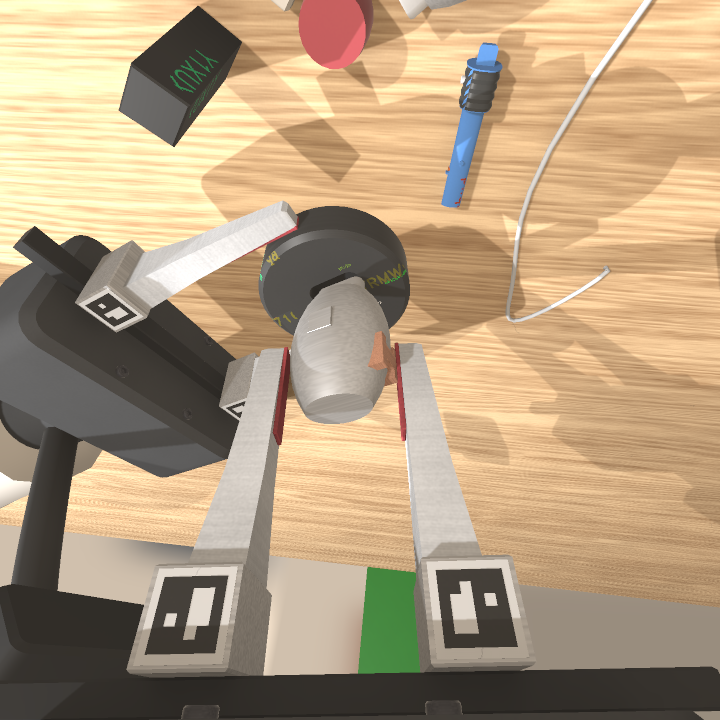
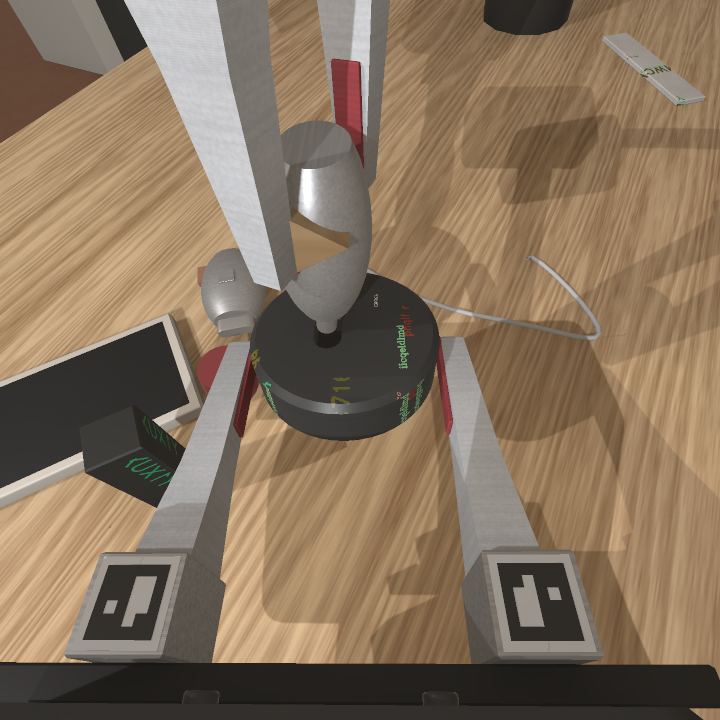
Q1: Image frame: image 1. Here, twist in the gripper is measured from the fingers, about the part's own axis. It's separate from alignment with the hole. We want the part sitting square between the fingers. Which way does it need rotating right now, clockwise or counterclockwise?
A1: It needs rotating clockwise, by 24°.

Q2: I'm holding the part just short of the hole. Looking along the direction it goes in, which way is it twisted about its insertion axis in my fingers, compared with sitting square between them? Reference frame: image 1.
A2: Counterclockwise

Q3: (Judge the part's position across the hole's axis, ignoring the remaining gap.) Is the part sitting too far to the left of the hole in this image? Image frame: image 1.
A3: No

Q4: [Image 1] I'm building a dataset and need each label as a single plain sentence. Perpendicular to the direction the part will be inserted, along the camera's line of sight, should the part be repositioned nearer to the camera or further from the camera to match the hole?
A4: It should be repositioned further from the camera.

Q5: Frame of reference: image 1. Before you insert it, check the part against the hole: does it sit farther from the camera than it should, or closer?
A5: Closer

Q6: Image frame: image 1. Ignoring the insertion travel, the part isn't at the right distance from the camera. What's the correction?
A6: Move it farther from the camera.

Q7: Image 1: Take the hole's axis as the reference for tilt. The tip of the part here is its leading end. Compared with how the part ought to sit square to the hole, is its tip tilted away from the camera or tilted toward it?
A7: Toward it
